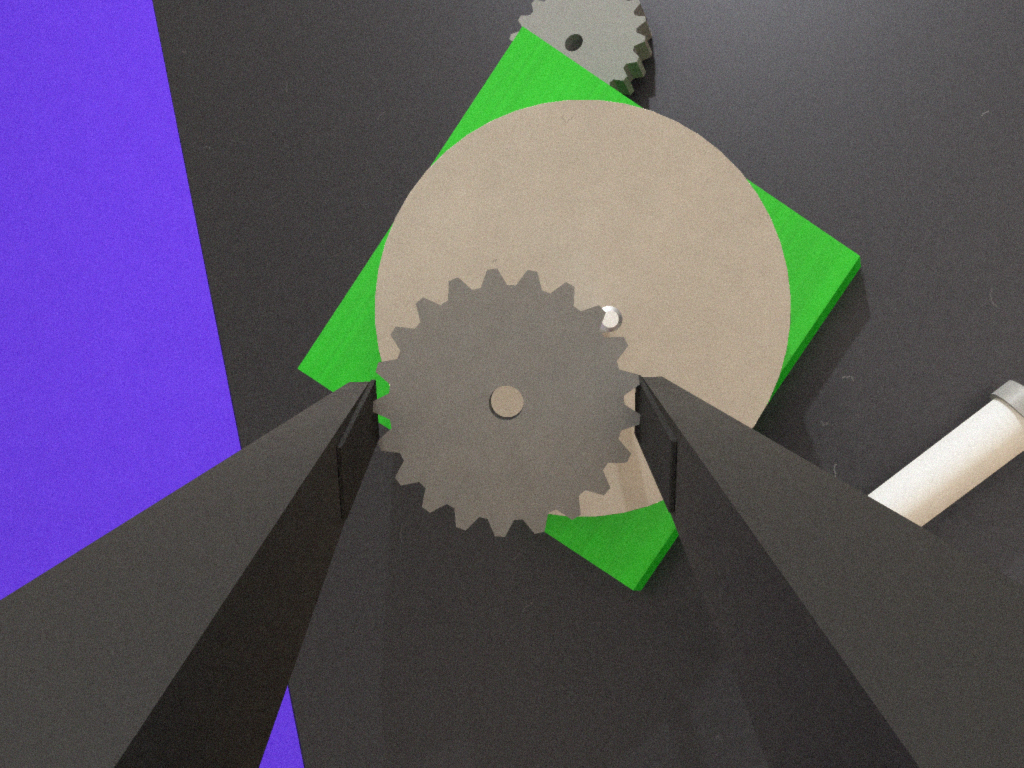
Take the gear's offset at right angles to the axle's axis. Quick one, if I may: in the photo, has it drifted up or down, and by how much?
Down, 16.8 mm
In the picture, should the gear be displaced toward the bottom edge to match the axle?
No
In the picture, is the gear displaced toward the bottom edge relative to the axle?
Yes
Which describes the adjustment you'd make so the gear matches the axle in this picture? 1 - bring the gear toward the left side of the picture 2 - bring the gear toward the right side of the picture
2
